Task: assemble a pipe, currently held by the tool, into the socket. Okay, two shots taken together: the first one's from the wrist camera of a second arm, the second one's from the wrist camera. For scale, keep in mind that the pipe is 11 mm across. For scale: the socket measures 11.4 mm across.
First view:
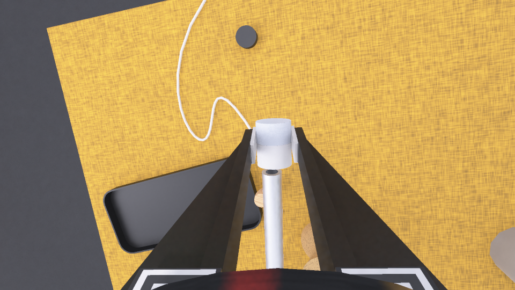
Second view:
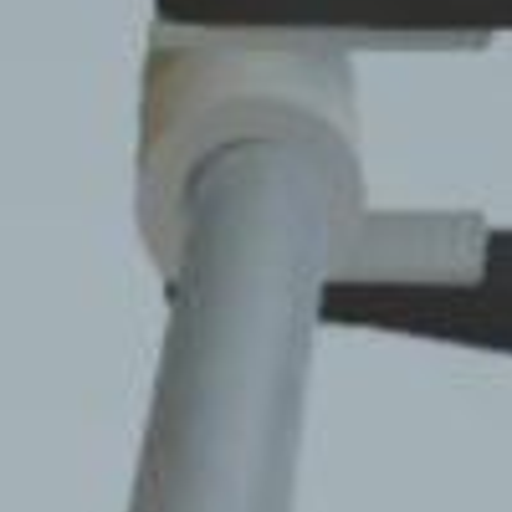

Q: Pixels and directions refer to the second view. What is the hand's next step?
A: Swing the pipe's back end 5 degrees to the right, pivoting on its leading end. Move the pipe 1 mm to the left and 2 mm further from the camera. Then slide it straight in.
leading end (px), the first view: (271, 171)
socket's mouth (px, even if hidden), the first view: (274, 164)
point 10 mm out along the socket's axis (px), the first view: (275, 181)
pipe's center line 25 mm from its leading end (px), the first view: (273, 211)
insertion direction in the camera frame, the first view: [-0.04, -0.97, -0.24]
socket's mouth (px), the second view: (249, 204)
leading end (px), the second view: (261, 208)
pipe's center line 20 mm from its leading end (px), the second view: (241, 328)
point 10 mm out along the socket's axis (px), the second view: (250, 261)
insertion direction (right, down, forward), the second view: [0.06, -0.64, 0.77]
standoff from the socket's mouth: 4 mm
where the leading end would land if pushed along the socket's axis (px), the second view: (260, 185)
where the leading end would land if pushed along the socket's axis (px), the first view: (271, 164)
